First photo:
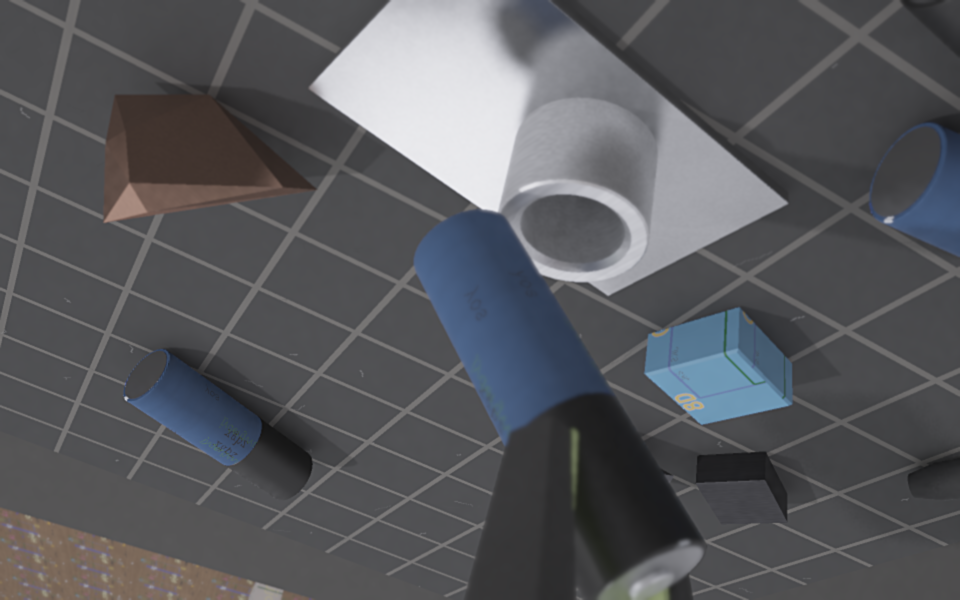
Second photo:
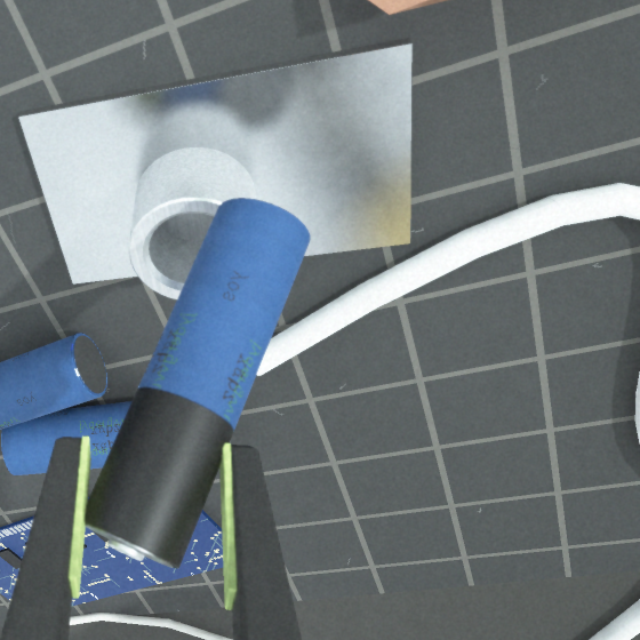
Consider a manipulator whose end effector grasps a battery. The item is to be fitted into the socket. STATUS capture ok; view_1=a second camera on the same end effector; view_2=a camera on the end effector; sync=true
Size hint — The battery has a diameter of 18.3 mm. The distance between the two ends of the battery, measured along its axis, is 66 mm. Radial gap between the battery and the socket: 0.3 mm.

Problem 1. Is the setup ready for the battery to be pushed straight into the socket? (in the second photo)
Not yet. Swing the battery's back end 22.1° right and 26.9° towards the camera, pivoting on its tip. Move the battery 14 mm left and 12 mm away from the camera. Then guide it straight in.
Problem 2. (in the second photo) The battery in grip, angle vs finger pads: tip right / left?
Right
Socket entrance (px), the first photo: (571, 235)
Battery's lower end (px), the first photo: (462, 246)
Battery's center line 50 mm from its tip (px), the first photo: (597, 487)
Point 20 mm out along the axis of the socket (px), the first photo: (555, 326)
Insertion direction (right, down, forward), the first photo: [0.18, -0.80, 0.58]
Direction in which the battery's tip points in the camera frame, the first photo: [-0.40, -0.73, 0.56]
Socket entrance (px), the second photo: (193, 253)
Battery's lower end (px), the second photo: (263, 224)
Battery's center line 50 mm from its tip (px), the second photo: (162, 464)
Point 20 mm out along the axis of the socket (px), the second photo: (191, 315)
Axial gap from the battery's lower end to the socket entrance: 7 mm
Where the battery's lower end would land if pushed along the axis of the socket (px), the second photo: (261, 202)
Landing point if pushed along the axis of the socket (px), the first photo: (470, 214)
